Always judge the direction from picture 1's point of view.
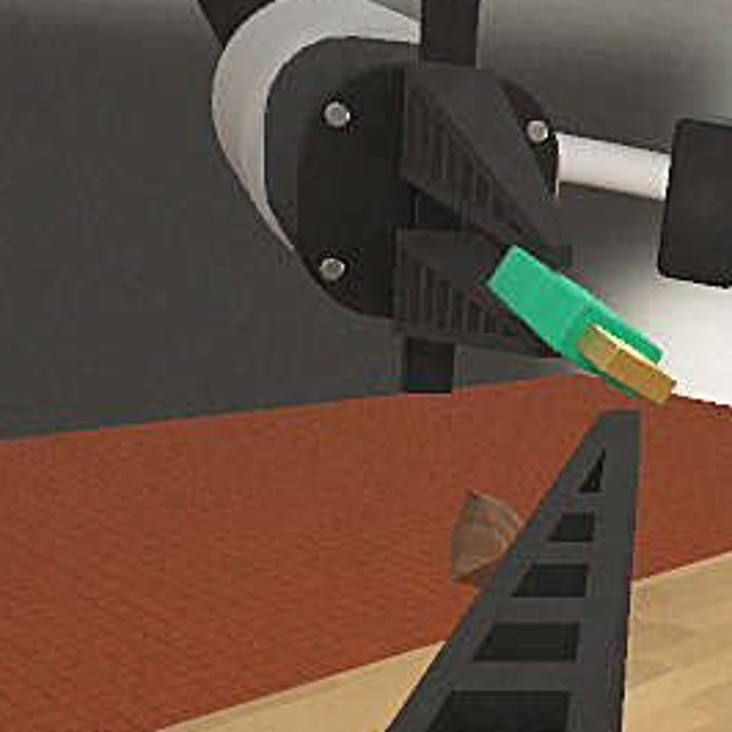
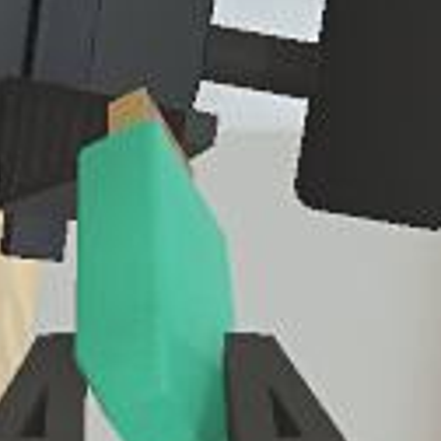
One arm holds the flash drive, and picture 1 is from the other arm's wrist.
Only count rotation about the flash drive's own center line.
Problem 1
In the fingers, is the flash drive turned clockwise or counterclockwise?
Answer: clockwise
